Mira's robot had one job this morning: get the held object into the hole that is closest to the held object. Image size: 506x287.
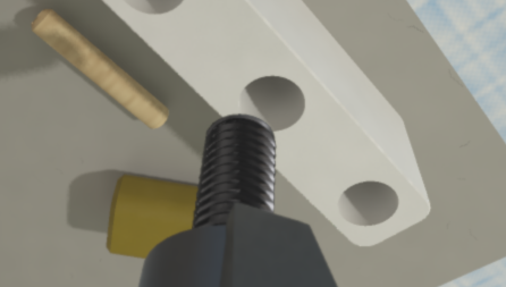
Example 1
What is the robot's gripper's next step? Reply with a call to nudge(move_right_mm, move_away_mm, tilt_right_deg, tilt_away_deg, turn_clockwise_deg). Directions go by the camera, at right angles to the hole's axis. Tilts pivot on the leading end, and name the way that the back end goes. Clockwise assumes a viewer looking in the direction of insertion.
nudge(9.0, 4.0, 2, -5, 0)
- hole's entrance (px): (271, 104)
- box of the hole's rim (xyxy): [238, 75, 305, 131]
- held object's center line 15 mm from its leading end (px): (237, 177)
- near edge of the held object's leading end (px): (240, 114)
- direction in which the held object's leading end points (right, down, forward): [0.07, -0.62, 0.78]
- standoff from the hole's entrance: 23.7 mm
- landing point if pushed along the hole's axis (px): (242, 93)
